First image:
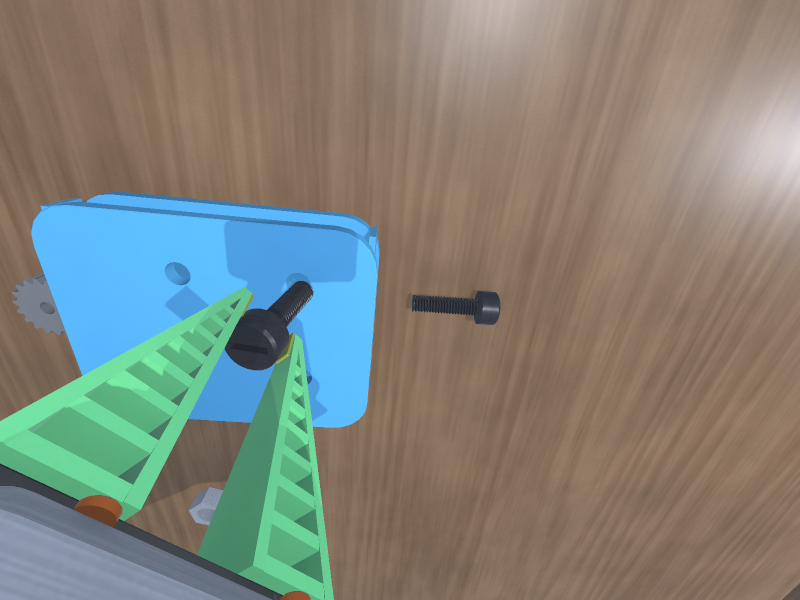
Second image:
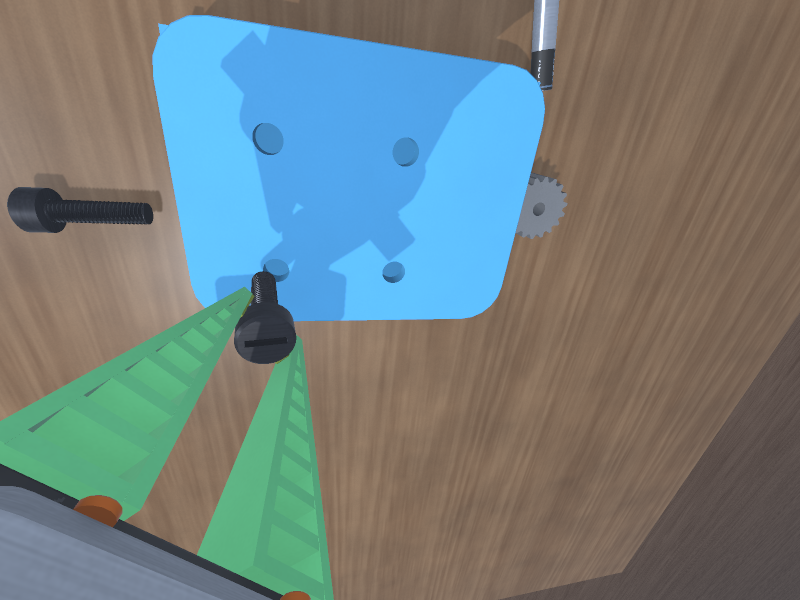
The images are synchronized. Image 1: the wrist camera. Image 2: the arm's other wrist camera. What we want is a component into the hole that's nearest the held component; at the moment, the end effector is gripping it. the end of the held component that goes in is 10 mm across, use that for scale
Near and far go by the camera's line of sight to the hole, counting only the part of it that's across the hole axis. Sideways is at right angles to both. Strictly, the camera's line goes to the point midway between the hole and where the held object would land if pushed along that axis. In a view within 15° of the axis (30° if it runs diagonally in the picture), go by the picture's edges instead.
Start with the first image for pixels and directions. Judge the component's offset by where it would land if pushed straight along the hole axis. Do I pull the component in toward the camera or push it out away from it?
Push it out away from the camera, 3 mm.
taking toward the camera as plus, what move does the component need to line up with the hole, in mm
-3 mm
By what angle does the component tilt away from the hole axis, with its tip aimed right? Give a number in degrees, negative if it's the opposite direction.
8
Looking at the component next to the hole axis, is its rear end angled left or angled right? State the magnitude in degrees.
8° left
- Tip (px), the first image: (303, 290)
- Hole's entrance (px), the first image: (298, 284)
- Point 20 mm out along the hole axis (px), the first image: (286, 303)
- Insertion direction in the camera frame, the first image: [-0.02, -0.44, 0.90]
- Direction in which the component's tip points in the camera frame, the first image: [0.13, -0.42, 0.90]
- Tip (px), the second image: (263, 281)
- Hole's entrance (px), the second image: (276, 270)
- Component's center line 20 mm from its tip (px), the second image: (264, 302)
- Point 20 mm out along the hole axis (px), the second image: (271, 289)
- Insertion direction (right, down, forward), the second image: [-0.20, -0.46, 0.87]
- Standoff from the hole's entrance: 9 mm
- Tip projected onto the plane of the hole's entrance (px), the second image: (266, 272)
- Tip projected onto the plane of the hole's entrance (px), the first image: (307, 282)
